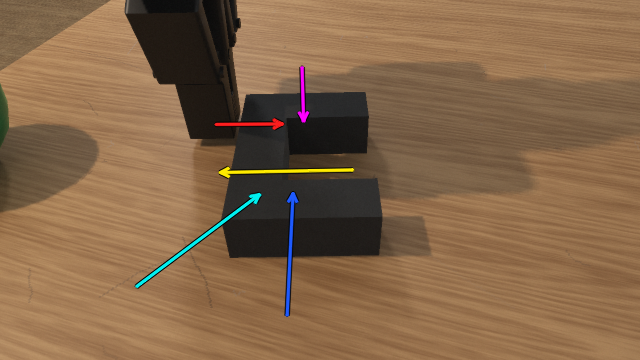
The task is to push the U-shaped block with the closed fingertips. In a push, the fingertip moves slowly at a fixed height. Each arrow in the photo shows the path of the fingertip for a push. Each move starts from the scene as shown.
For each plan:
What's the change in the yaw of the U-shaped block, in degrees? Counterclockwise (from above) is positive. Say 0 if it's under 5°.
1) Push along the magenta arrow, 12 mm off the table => 0
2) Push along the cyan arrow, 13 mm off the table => 16
